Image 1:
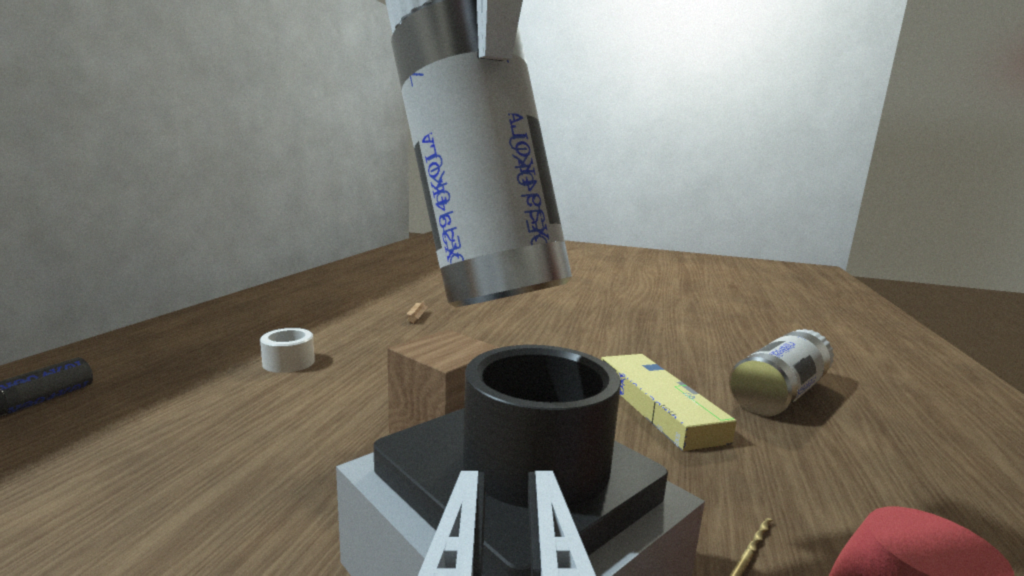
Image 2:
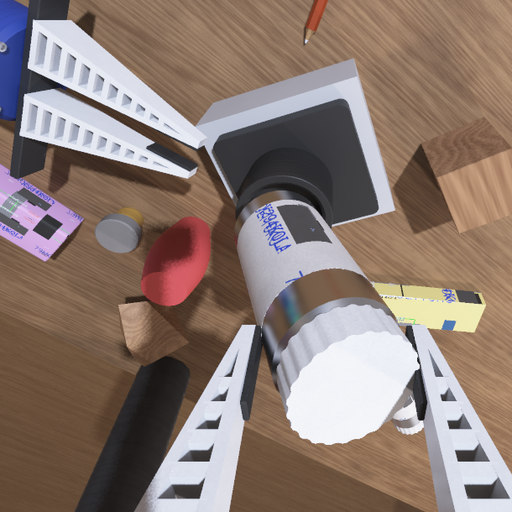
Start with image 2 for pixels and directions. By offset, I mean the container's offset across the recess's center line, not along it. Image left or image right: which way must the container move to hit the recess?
Image right

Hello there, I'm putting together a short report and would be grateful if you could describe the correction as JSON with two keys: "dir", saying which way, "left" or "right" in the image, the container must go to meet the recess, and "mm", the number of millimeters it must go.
{"dir": "right", "mm": 2.6}

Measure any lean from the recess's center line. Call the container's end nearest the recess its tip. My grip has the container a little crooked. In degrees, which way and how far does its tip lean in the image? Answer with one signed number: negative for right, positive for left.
17°

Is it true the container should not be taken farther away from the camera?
No

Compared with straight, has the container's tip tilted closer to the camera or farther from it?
Farther from the camera.
